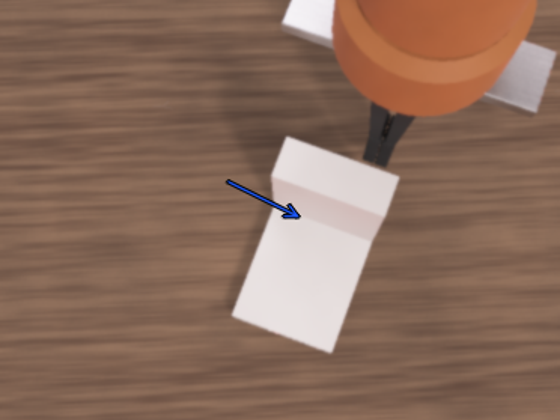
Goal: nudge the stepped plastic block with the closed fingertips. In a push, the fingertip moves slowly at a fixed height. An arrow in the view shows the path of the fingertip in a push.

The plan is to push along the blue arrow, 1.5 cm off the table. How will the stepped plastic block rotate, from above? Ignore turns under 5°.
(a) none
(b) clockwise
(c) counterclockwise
a
